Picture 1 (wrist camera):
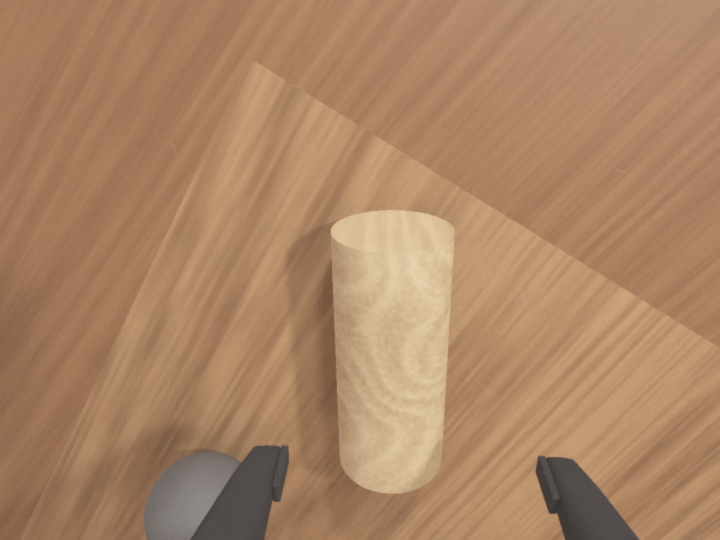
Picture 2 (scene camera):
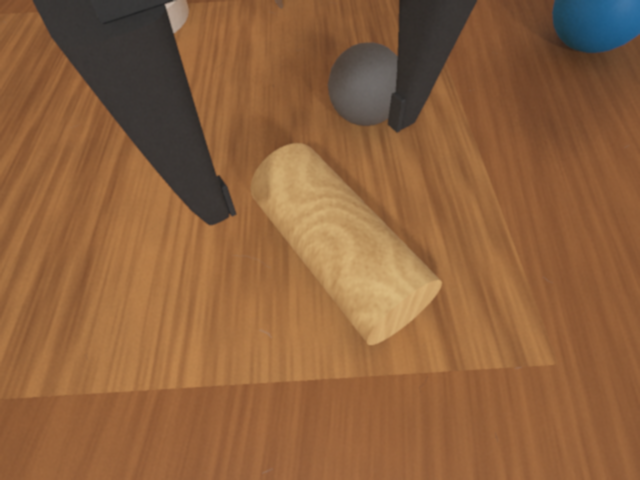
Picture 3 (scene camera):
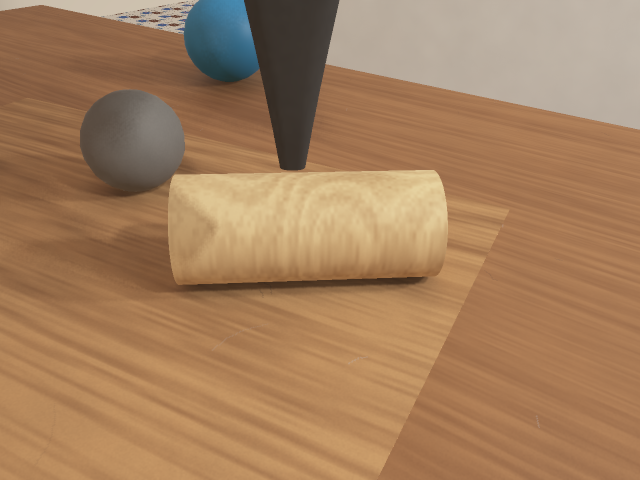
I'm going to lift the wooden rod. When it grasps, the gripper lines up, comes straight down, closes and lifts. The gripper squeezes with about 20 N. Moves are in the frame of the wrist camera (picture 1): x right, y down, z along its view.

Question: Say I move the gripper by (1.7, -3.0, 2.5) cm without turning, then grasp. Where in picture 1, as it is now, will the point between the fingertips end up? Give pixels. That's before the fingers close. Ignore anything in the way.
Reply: (460, 334)

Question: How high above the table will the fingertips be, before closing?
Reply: 2.4 cm

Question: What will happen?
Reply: A finger hits the wooden rod on the way in.

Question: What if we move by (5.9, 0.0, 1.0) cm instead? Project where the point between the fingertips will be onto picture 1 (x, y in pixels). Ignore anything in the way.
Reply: (618, 446)

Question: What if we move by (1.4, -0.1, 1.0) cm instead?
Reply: (457, 442)

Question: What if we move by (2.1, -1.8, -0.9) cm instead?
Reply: (501, 399)

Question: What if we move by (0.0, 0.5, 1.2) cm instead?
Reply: (407, 461)
